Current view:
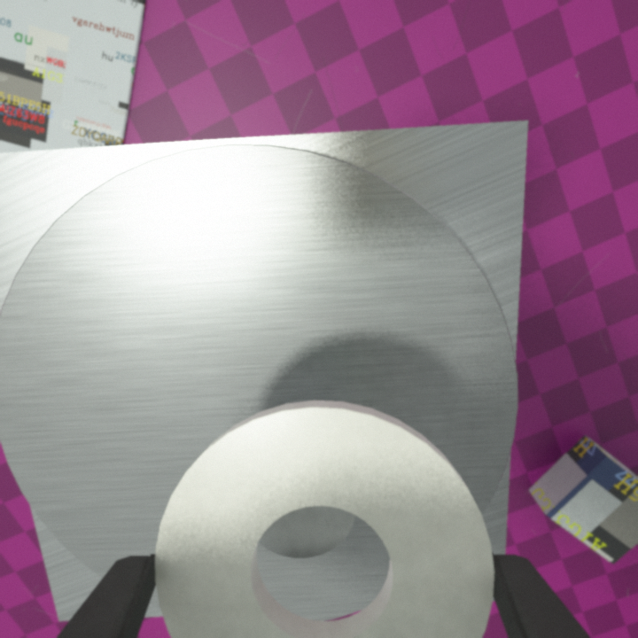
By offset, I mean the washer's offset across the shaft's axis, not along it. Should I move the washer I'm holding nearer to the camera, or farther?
I should move it farther.
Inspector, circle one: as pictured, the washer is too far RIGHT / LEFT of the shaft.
Right
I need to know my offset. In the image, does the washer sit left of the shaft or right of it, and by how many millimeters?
Right of it, 4 mm
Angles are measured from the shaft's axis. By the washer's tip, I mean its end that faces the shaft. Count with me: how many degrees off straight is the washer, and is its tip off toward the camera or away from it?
12 degrees, away from the camera.
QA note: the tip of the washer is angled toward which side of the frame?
Right
